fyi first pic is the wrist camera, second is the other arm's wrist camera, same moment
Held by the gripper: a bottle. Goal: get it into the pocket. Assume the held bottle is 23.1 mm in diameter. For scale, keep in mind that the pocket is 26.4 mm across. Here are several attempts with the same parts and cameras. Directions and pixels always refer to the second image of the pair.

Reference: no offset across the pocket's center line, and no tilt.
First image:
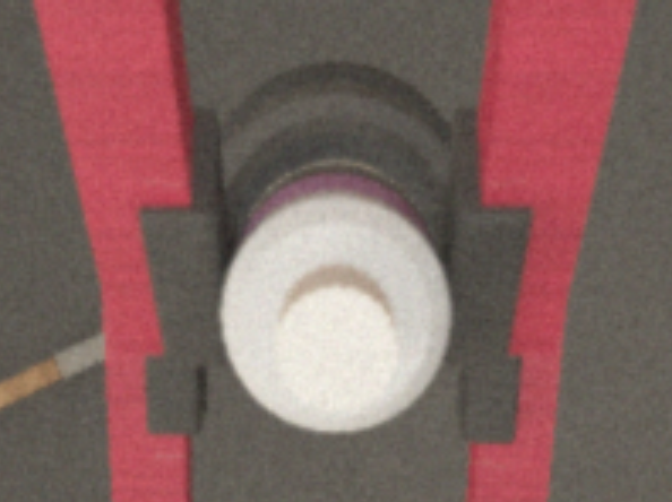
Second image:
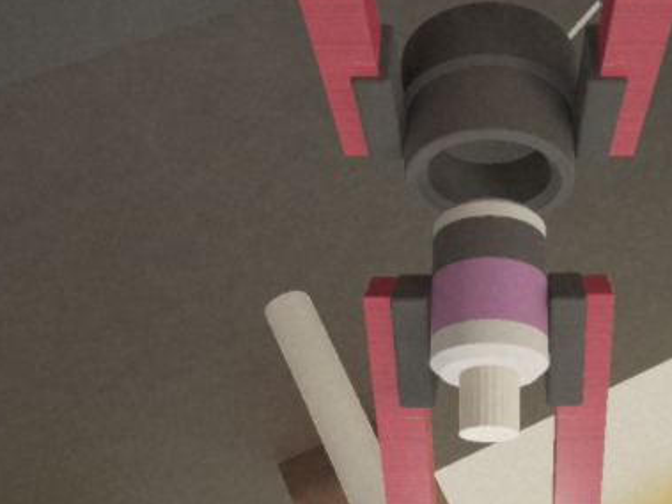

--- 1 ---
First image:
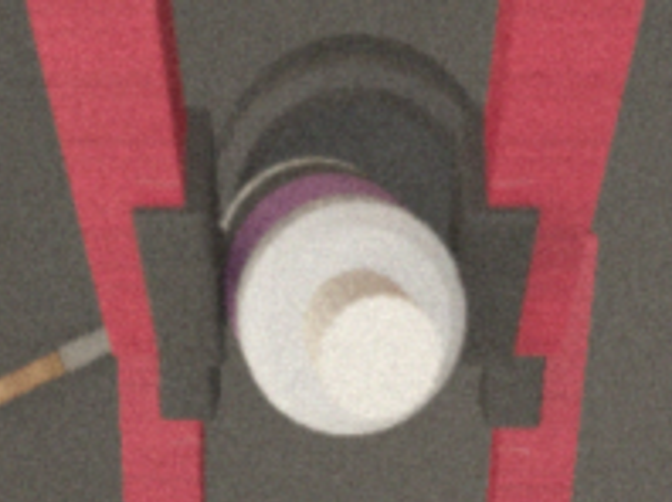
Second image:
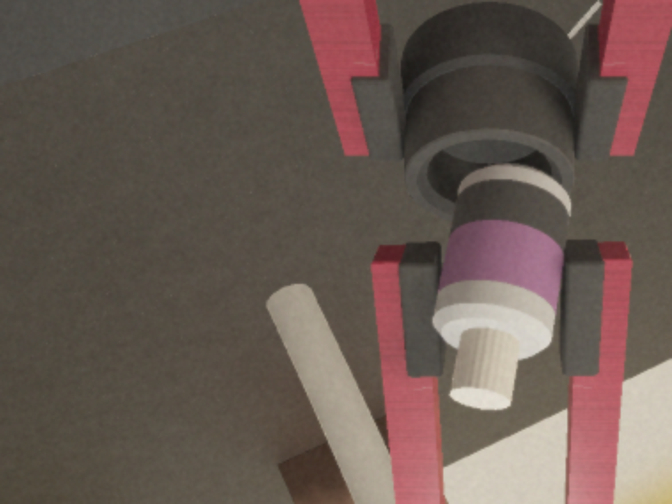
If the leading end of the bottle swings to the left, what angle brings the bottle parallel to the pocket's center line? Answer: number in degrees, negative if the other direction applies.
9.1

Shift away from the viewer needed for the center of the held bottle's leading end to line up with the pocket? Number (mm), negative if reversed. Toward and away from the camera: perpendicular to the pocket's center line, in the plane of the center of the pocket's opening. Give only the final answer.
3.2
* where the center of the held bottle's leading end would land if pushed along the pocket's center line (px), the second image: [515, 175]

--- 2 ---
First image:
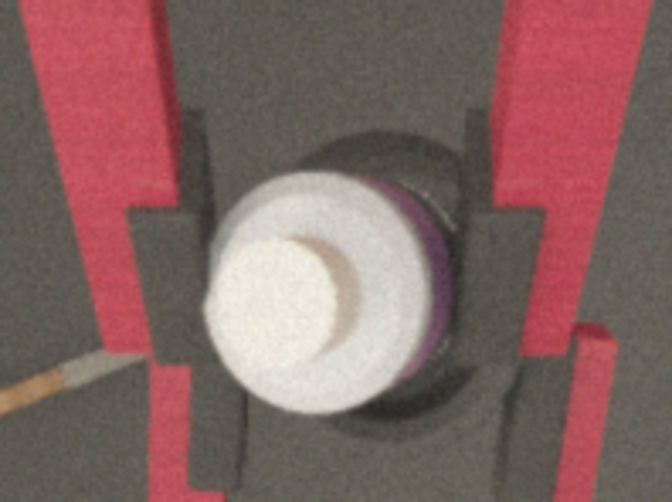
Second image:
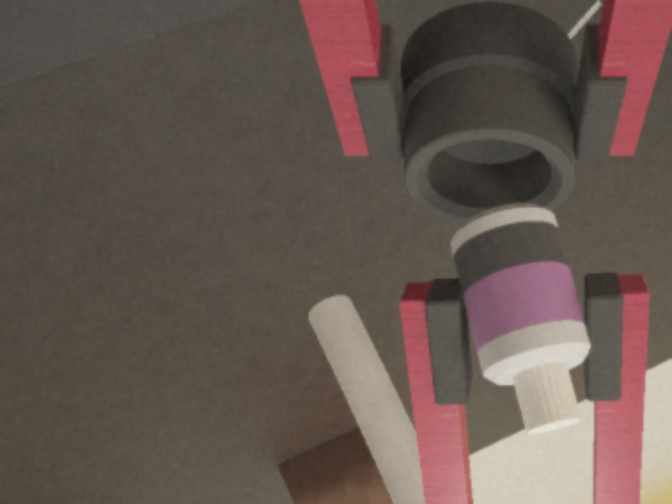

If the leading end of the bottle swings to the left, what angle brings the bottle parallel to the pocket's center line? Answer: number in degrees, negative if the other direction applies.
-13.8

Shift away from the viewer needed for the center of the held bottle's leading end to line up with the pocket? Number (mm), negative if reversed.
-5.9
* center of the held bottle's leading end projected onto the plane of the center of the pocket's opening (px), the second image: [500, 199]

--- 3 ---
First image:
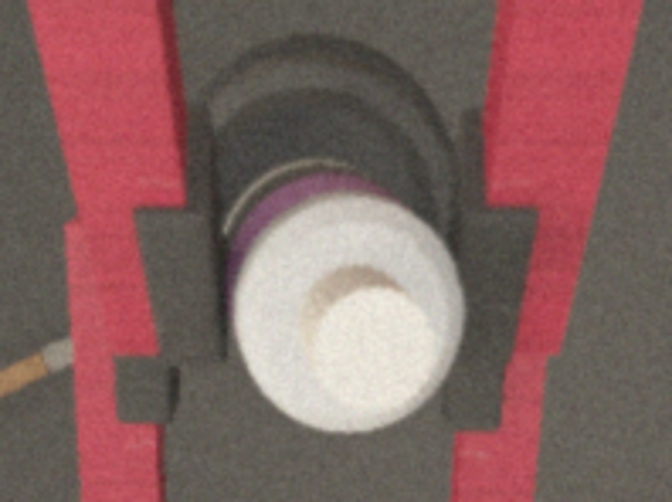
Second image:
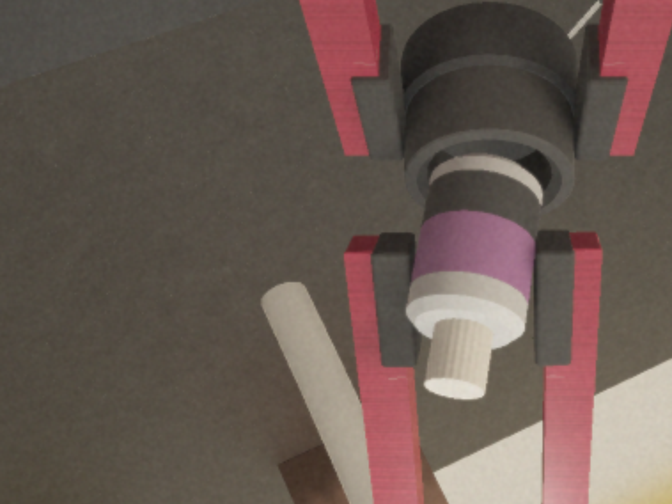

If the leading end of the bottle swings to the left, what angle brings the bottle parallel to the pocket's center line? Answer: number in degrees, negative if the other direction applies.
7.9

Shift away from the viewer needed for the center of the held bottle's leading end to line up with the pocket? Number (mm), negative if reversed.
3.6
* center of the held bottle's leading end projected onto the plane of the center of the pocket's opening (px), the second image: [487, 174]
